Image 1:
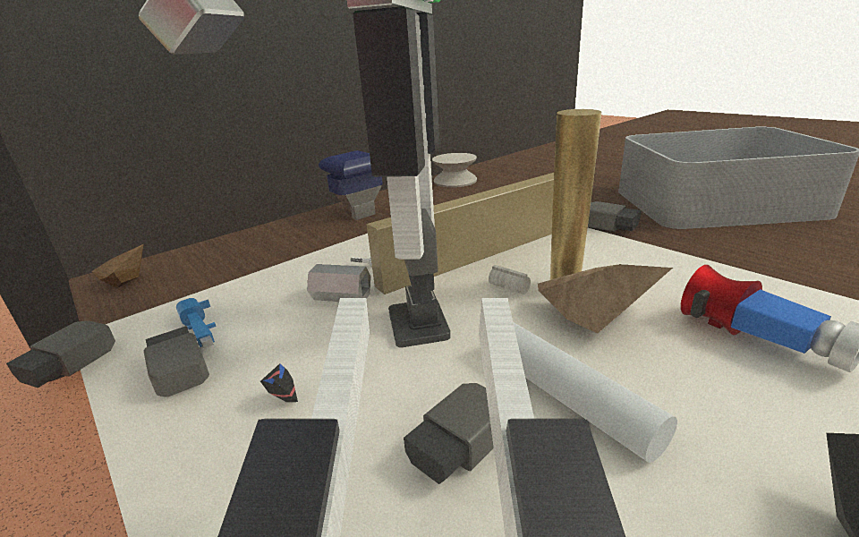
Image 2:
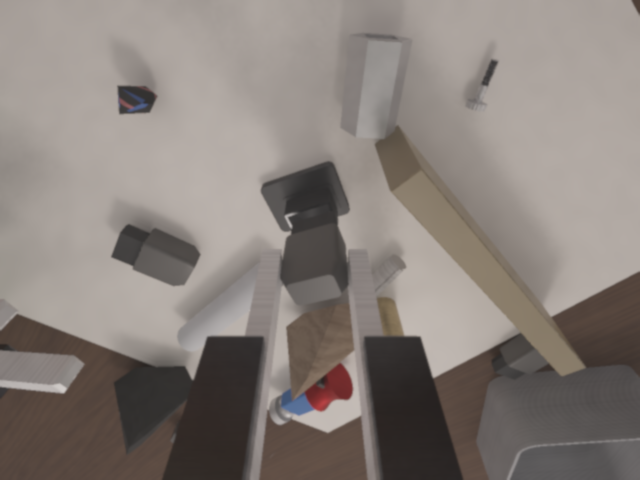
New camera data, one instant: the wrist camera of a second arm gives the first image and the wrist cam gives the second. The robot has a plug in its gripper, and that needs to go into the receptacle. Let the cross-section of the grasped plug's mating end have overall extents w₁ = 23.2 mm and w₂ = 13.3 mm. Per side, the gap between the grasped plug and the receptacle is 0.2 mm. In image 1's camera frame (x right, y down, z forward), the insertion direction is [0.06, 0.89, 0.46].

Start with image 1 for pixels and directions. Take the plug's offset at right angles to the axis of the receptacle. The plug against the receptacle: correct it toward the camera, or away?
toward the camera
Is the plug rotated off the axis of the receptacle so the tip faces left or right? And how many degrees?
0 deg
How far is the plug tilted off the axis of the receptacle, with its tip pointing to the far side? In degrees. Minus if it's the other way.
1
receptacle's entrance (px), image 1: (420, 293)
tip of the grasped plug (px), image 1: (422, 285)
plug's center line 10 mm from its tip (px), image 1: (420, 271)
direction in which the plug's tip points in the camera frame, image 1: [0.06, 0.88, 0.47]
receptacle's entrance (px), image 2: (311, 220)
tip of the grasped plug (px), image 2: (316, 226)
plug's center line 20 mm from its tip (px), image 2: (315, 249)
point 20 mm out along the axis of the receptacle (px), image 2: (310, 242)
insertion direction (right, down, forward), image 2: [0.01, -0.60, 0.80]
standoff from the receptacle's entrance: 5 mm
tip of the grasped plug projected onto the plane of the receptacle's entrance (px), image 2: (316, 221)
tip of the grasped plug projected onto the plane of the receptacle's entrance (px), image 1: (422, 291)
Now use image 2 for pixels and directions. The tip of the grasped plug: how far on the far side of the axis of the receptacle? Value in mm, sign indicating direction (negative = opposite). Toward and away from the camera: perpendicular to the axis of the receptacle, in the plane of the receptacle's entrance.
0
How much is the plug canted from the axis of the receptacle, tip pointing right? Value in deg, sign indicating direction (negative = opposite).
1
